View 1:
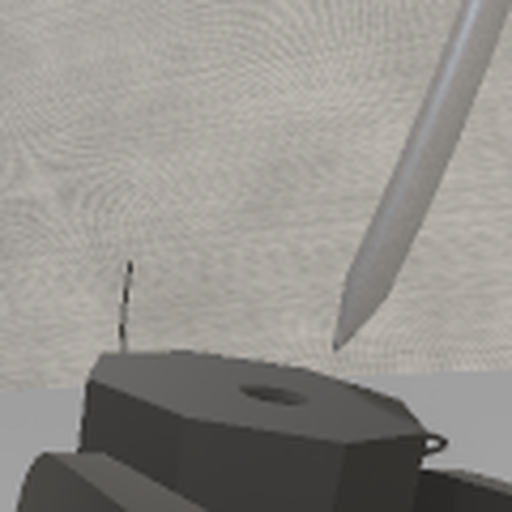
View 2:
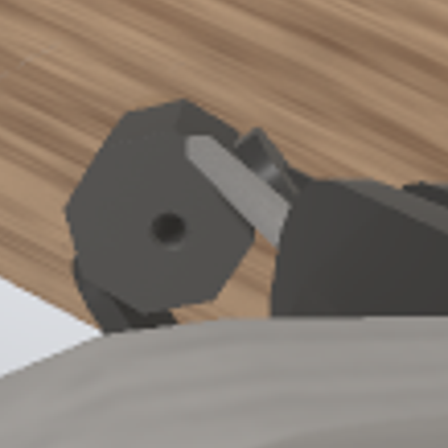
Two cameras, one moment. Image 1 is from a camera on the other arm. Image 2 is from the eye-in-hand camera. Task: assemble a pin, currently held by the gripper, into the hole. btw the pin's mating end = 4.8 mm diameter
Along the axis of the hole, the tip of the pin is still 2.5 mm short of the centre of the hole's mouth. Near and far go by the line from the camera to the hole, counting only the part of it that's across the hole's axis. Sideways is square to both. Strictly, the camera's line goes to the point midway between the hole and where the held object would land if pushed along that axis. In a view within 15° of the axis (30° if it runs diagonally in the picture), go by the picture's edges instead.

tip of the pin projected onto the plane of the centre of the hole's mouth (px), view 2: (190, 136)
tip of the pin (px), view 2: (189, 139)
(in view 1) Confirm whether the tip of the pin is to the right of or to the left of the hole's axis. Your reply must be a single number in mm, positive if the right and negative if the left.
5.0
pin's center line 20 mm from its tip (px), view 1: (419, 170)
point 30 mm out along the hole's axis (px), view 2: (151, 299)
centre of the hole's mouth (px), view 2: (170, 231)
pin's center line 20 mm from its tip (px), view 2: (226, 173)
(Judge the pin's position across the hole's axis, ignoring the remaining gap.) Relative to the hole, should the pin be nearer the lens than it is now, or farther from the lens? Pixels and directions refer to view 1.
Nearer
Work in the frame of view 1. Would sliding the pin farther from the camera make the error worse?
Yes
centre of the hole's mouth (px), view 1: (275, 395)
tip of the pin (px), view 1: (334, 350)
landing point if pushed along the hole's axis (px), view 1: (331, 374)
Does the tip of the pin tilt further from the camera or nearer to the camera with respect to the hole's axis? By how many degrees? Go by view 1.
4° further
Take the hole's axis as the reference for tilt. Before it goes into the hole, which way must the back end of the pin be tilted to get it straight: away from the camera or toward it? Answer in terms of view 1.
The back end must be tilted 4° away from the camera.
